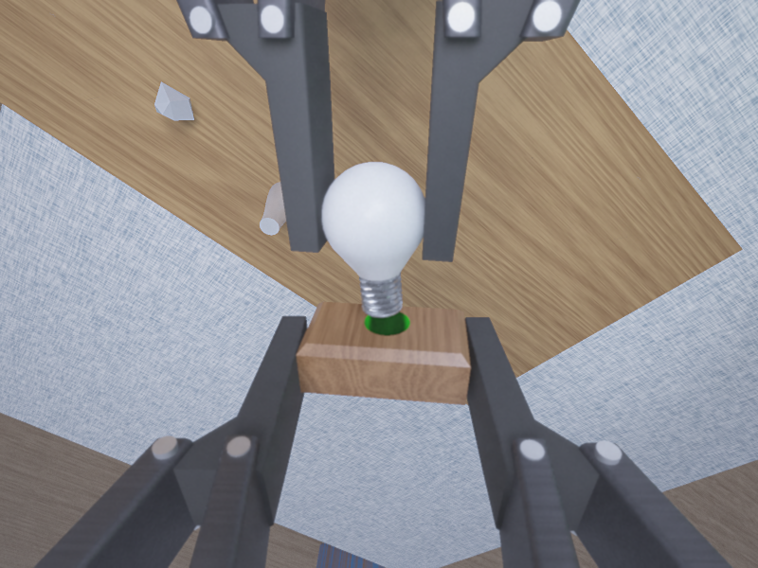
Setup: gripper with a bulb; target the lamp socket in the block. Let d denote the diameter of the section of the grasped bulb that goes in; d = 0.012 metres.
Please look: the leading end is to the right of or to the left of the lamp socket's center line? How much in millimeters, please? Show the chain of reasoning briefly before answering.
Leading end at (382, 307), lamp socket at (387, 322)
Gap along the axis ≈ 4.8 mm
Pushed straight in, it lands at (382, 320)
Its miss has a component of 4.6 px to the left
Scale that way ≈ 3.4 px/mm
Offset = 4.6 / 3.4 = 1.4 mm
Answer: 1.4 mm left
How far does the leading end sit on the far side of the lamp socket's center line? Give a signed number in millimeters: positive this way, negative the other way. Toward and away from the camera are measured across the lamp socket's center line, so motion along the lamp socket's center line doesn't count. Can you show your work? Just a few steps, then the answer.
Leading end at (382, 307), lamp socket at (387, 322)
Gap along the axis ≈ 4.8 mm
Pushed straight in, it lands at (382, 320)
Its miss has a component of 1.2 px further from the camera
Scale that way ≈ 1.94 px/mm
Offset = 1.2 / 1.94 = 0.6 mm
Answer: 0.6
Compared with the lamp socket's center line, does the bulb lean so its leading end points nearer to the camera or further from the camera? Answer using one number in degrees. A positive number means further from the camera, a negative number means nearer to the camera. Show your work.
If it were straight, the bulb would be seen about 57° from end-on
It's seen about 58° from end-on
Its back end leans 58 - 57 = 1° further from the camera, so its leading end points nearer to the camera
Answer: -1
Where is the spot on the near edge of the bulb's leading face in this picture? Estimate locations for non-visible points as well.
(382, 318)
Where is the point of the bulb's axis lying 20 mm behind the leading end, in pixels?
(377, 243)
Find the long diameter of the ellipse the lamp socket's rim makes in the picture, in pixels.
46
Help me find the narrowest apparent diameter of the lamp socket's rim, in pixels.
26
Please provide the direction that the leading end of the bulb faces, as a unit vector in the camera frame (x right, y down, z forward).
[0.08, 0.87, 0.48]
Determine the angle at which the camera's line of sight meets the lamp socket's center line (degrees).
55
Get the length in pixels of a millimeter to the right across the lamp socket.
3.4
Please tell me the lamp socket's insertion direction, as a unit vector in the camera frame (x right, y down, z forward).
[0.00, 0.87, 0.50]
